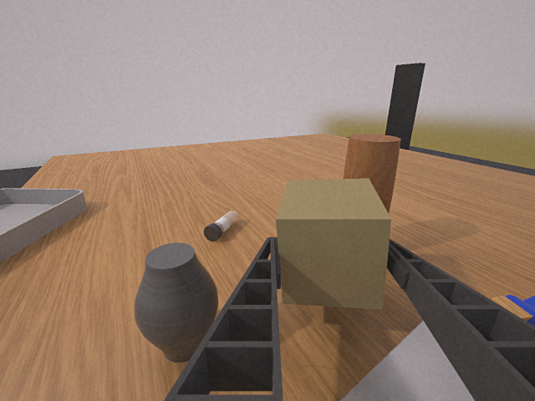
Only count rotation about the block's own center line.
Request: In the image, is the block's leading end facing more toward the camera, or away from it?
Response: Away
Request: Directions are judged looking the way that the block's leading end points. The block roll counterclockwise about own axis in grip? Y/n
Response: Yes
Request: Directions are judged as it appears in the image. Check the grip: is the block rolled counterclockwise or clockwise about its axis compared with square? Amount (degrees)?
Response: 4.8° counterclockwise
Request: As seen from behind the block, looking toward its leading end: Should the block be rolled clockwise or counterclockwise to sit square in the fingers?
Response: Clockwise
